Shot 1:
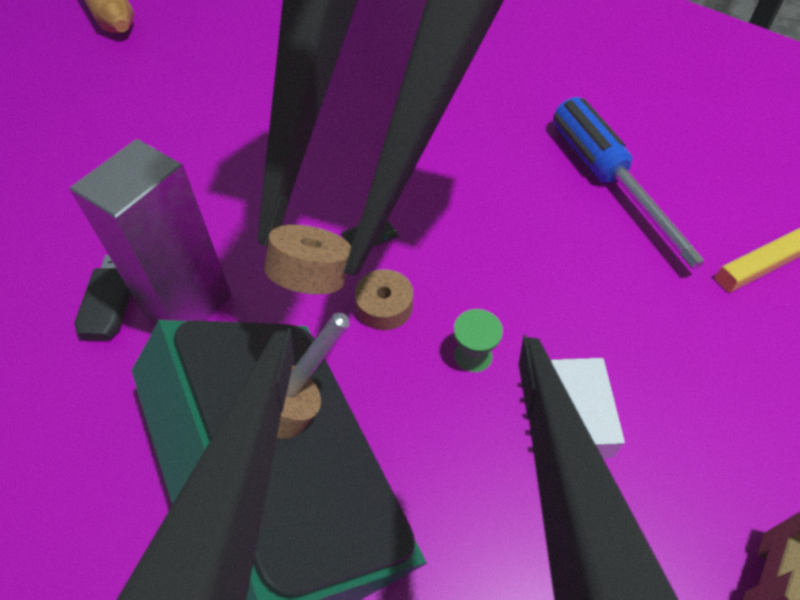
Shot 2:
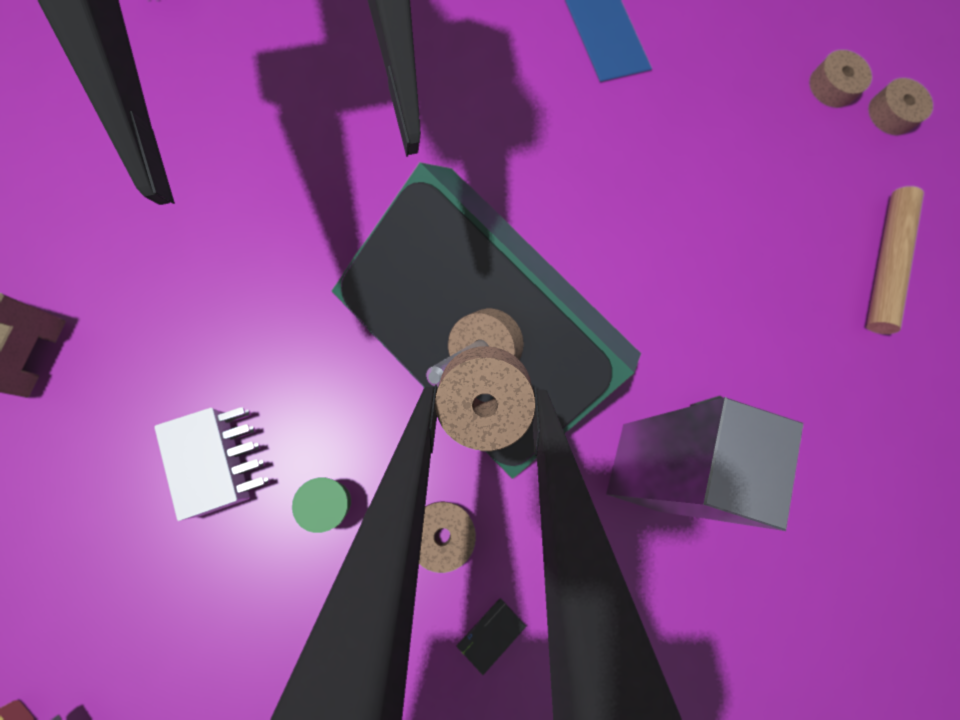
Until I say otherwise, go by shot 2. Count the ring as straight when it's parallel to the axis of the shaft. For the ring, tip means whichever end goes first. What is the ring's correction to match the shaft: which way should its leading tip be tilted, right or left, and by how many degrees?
Right, 20 degrees
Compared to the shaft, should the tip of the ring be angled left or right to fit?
Right.
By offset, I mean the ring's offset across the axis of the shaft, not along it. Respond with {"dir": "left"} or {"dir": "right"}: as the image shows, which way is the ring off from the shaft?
{"dir": "right"}
